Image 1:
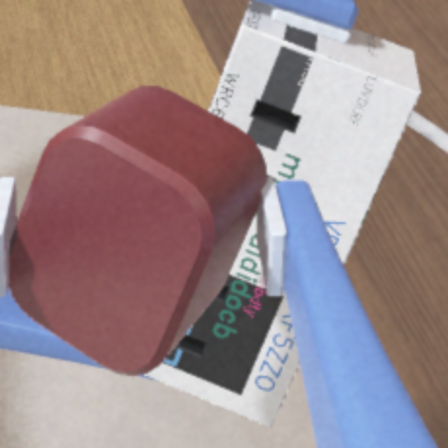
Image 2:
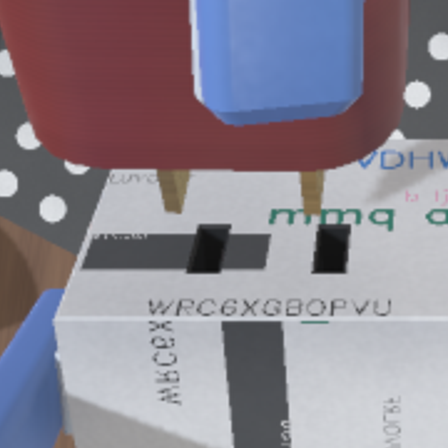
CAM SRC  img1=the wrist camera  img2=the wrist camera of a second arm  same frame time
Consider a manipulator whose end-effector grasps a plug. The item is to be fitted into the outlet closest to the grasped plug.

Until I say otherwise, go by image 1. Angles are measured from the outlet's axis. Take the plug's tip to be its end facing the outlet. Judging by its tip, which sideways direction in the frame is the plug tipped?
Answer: Right

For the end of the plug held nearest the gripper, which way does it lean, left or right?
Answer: left

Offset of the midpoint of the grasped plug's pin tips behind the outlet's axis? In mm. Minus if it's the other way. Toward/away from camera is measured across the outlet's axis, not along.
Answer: -1.5

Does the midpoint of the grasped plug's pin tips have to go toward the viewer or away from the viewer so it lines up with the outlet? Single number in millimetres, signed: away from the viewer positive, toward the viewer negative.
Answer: 1.5

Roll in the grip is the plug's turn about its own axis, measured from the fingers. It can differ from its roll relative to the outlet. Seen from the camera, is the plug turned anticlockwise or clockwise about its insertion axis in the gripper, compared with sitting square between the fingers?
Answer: Clockwise

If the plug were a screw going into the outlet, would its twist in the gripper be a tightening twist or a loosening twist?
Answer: It would be a tightening twist of 21 degrees.

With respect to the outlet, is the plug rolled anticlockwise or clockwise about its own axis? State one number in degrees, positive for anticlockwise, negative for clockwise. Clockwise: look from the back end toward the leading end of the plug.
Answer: -1

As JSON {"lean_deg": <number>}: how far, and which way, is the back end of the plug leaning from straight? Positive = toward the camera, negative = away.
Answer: {"lean_deg": 2}

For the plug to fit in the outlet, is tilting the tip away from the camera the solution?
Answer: No

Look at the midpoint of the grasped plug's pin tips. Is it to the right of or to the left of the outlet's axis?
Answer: Left

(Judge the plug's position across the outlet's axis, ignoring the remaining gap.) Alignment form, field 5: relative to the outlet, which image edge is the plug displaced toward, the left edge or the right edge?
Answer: Left edge

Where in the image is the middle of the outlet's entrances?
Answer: [263, 147]

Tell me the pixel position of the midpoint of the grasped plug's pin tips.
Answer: [210, 158]

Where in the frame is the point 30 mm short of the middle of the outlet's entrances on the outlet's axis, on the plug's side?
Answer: [246, 231]

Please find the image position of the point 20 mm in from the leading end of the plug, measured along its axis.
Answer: [161, 201]

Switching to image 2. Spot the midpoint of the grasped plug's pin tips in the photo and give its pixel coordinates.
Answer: [247, 190]

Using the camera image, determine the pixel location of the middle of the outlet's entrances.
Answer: [270, 247]

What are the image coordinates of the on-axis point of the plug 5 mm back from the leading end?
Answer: [242, 154]

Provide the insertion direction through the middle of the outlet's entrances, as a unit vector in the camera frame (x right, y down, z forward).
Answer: [0.00, 0.88, 0.47]

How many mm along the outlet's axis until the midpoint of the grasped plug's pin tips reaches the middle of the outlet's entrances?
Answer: 12.9 mm

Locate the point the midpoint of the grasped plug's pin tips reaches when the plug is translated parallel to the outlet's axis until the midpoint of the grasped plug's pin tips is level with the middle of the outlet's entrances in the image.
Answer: [256, 299]

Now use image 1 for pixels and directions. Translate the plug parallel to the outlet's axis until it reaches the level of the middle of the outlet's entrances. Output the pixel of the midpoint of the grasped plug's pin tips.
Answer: [220, 128]

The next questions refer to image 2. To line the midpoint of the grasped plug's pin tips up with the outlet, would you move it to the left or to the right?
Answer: Right

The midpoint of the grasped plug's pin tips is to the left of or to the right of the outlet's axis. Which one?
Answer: Left

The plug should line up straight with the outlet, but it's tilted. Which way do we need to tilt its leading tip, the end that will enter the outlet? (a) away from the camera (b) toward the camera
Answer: b
